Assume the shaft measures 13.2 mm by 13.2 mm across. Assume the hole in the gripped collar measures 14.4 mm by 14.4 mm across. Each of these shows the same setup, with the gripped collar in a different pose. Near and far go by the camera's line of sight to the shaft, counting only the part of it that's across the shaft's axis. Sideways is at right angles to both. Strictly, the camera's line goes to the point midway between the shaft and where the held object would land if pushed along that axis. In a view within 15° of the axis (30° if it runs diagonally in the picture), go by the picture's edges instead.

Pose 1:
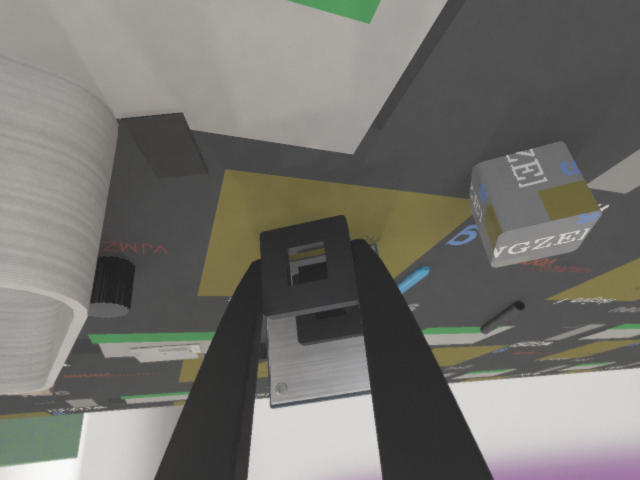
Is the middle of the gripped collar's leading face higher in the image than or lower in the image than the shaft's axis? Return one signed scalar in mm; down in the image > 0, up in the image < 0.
0
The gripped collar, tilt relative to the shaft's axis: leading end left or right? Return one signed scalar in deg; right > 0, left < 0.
0
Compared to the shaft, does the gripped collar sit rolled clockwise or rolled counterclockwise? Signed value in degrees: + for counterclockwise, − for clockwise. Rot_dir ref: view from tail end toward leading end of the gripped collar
0
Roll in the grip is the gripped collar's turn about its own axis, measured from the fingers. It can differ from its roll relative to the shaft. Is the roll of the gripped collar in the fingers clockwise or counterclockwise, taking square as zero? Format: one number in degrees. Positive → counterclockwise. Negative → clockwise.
0
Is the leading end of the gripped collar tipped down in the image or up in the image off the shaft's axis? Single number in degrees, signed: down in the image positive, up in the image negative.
0
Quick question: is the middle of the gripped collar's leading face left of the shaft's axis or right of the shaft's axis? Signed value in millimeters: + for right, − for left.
0
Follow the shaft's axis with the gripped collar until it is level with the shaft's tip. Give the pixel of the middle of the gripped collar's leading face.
(315, 279)
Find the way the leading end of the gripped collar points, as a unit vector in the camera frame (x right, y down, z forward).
[0.21, 0.44, 0.87]
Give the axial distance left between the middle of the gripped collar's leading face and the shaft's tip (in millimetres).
11 mm

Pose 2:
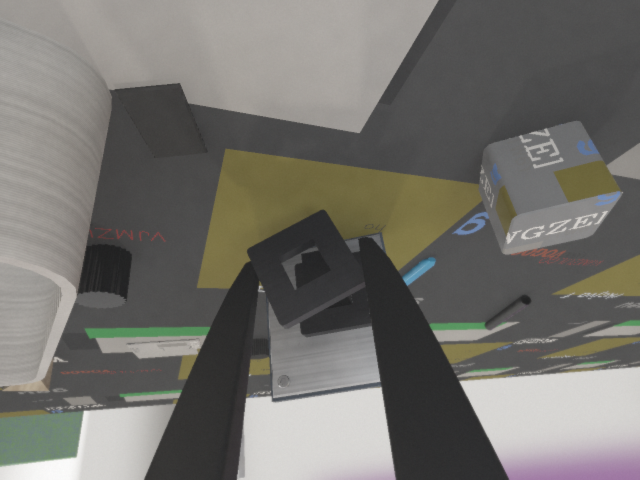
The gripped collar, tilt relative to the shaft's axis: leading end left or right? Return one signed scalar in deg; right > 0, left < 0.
-2
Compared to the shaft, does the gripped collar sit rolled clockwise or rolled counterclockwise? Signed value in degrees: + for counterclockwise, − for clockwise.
20
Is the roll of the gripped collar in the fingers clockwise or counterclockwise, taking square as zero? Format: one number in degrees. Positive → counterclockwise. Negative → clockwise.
20
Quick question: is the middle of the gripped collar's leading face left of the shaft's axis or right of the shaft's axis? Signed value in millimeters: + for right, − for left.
-5
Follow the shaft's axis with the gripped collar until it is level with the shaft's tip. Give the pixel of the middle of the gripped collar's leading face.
(308, 272)
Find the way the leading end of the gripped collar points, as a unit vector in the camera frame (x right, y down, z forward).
[0.17, 0.45, 0.88]
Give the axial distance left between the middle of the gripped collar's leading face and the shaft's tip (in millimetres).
3 mm

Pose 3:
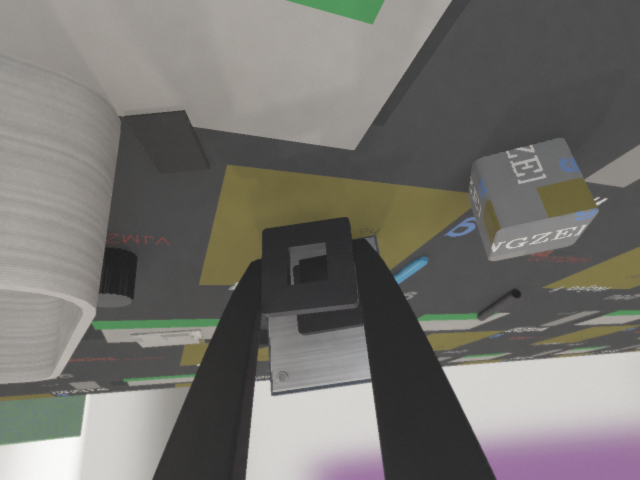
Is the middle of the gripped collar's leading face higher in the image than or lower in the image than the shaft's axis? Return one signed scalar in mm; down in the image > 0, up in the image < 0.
3
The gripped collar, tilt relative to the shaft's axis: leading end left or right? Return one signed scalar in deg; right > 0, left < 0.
-1
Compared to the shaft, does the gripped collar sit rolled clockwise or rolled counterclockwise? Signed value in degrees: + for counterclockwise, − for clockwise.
-3
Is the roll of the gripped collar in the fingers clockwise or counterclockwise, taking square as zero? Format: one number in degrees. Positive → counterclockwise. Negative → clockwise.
-3
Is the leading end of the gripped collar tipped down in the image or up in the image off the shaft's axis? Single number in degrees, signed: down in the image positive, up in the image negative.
2
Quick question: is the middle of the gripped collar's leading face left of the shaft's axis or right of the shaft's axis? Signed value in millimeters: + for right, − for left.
0
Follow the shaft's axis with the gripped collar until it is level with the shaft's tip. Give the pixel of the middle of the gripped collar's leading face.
(316, 279)
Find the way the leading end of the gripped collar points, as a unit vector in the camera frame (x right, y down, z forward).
[0.19, 0.44, 0.88]
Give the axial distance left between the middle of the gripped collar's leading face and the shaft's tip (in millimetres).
12 mm

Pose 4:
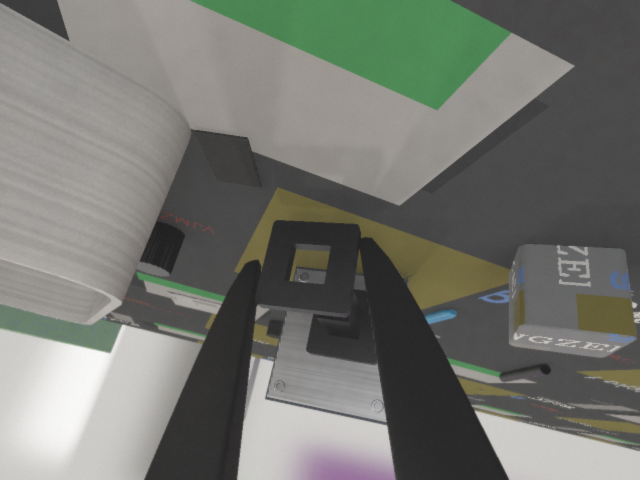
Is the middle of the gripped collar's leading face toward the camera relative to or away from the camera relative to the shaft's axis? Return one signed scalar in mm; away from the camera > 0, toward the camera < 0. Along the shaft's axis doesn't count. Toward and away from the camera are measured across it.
8
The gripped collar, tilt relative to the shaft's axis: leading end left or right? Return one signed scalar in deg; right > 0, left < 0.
0
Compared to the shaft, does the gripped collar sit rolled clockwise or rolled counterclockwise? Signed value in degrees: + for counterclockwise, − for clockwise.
2
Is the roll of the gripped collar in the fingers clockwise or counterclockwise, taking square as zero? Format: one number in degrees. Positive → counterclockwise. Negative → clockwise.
-17
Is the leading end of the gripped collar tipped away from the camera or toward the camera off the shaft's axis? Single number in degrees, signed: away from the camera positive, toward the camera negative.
0
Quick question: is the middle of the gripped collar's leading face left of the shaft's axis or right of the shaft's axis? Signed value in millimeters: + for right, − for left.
-1
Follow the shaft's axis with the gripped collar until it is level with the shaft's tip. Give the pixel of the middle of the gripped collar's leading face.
(324, 289)
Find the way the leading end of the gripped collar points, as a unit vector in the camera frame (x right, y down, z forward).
[0.21, 0.44, 0.87]
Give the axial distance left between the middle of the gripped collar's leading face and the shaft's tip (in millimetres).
23 mm

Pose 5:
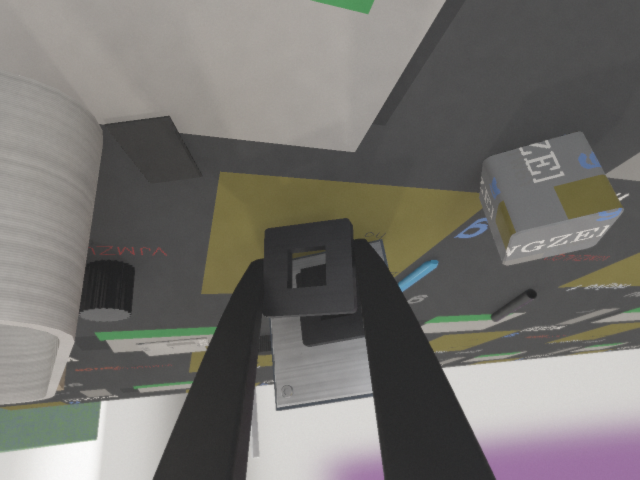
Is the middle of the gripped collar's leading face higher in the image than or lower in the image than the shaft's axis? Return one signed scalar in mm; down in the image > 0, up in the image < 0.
-3
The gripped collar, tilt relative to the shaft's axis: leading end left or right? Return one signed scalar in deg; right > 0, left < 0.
3
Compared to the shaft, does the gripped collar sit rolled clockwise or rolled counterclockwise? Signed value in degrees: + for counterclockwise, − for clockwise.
-8
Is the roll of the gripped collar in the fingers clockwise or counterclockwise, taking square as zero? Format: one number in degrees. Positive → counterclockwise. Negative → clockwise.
-7
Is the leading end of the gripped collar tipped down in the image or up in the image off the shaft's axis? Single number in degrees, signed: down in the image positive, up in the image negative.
-6
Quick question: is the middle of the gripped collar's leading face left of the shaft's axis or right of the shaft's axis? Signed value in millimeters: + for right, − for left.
-2
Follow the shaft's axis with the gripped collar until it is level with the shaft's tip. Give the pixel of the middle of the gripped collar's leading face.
(314, 274)
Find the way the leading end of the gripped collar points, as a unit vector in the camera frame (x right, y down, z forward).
[0.30, 0.29, 0.91]
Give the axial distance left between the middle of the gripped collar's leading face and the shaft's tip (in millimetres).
5 mm

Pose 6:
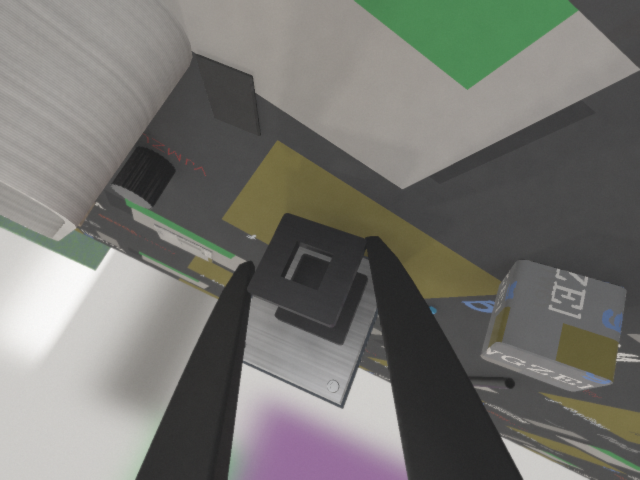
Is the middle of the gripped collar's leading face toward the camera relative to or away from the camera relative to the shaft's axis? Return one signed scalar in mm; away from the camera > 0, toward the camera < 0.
0
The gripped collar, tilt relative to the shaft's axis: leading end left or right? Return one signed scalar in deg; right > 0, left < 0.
0
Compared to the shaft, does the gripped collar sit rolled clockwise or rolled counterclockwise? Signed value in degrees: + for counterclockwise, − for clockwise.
0
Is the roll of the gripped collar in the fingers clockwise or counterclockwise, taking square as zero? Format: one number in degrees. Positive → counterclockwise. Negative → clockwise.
-31
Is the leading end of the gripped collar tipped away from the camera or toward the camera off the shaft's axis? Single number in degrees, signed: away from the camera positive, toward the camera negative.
0
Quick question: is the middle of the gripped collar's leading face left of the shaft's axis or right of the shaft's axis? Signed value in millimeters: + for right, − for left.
0
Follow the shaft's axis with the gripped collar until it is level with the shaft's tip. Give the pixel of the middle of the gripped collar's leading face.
(312, 277)
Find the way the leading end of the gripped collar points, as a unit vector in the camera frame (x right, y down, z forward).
[0.12, 0.40, 0.91]
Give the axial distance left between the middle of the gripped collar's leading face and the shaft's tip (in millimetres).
8 mm

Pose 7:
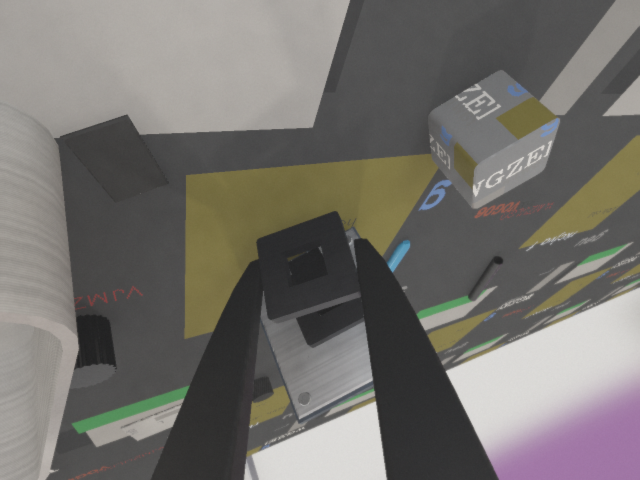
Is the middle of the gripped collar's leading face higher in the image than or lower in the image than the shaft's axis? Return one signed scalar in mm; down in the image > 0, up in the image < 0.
0
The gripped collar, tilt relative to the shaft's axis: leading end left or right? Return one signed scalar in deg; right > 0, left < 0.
3
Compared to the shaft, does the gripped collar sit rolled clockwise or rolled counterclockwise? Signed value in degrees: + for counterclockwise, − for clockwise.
-12
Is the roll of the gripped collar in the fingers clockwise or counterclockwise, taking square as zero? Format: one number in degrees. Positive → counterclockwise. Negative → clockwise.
6
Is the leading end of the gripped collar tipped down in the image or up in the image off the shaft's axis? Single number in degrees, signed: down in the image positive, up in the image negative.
1
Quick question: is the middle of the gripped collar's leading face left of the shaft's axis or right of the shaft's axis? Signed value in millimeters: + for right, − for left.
0
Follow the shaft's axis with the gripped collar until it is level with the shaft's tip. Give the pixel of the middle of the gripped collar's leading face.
(309, 269)
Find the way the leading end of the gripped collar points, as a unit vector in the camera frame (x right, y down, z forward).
[0.29, 0.45, 0.85]
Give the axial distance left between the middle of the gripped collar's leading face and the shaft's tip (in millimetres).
1 mm

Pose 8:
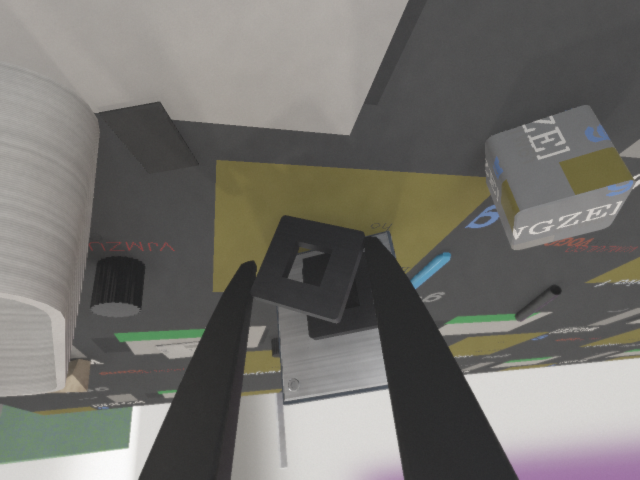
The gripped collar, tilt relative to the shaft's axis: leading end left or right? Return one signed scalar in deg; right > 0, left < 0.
-5
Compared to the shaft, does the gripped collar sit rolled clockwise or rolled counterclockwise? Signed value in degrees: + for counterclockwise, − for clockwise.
-26
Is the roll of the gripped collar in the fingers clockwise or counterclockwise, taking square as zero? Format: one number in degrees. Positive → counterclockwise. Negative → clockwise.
-26
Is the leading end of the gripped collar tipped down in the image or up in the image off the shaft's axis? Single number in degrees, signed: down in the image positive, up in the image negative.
1
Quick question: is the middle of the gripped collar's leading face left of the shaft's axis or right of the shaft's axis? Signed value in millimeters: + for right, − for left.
-3
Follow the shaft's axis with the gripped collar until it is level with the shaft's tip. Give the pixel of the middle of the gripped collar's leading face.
(313, 271)
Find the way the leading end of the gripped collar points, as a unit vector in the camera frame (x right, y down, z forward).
[0.21, 0.44, 0.87]
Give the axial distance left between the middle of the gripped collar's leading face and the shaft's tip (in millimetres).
3 mm
